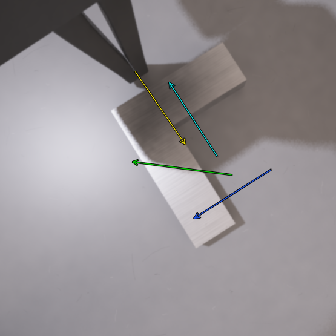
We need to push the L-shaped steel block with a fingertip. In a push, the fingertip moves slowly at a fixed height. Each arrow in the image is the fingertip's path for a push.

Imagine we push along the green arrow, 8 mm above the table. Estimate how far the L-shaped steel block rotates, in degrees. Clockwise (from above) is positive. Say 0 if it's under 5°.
49
